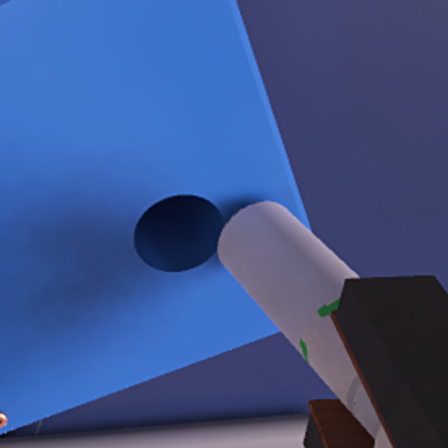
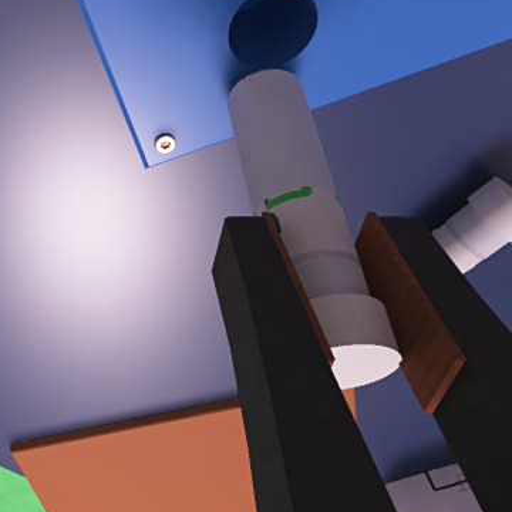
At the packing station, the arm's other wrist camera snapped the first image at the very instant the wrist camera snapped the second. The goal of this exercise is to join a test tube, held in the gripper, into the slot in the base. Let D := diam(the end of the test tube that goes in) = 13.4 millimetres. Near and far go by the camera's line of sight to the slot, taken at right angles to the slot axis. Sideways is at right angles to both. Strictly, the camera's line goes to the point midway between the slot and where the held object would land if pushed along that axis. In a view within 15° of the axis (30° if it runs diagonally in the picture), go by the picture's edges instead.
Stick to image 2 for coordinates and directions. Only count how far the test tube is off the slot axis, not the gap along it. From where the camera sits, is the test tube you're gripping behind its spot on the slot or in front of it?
Behind
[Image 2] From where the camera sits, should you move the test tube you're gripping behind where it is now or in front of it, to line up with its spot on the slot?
In front
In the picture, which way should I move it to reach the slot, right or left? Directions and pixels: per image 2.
right
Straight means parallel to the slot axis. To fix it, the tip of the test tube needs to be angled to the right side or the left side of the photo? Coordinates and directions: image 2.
It needs to be angled to the left side.
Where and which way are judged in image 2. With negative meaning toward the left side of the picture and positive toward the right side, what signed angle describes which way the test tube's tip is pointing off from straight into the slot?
+9.4°
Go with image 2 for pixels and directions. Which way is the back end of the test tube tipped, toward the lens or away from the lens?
Away from the lens
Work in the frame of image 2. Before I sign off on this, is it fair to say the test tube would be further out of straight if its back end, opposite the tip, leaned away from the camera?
Yes
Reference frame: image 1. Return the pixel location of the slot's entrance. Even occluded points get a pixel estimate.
(178, 234)
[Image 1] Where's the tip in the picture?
(251, 234)
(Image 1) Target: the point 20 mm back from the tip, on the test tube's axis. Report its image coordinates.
(316, 301)
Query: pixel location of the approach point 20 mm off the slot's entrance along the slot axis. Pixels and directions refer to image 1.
(199, 305)
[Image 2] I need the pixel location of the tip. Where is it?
(263, 93)
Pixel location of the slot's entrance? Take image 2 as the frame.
(272, 28)
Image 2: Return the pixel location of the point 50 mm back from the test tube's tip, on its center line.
(331, 337)
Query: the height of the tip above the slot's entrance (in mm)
1.8 mm
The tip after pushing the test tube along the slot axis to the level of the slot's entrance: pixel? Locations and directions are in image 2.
(260, 88)
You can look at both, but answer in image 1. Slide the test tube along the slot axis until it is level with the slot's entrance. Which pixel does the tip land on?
(249, 228)
